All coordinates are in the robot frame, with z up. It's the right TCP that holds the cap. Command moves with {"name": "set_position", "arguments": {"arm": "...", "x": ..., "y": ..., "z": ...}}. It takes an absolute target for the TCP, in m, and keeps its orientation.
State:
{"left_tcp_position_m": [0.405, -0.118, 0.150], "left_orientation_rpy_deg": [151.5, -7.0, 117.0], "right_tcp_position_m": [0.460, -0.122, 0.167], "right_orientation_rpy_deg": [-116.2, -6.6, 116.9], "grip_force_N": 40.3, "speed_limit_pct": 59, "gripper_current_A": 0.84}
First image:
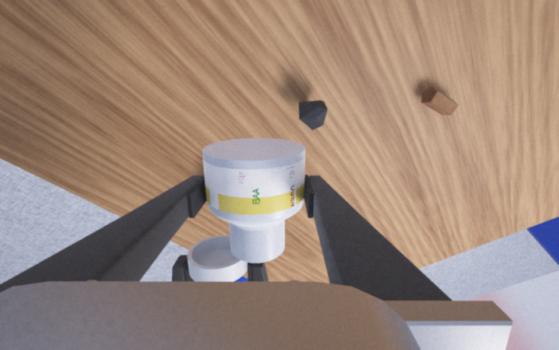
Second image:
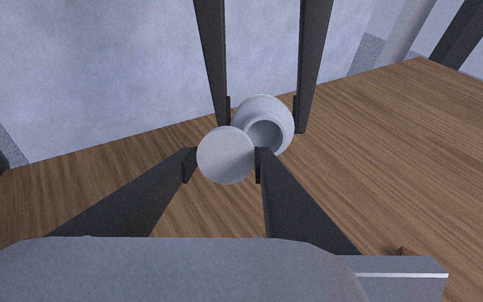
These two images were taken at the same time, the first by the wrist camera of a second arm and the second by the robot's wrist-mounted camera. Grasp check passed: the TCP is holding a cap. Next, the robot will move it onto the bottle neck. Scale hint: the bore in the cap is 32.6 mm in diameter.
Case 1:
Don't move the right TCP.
{"name": "set_position", "arguments": {"arm": "right", "x": 0.460, "y": -0.122, "z": 0.167}}
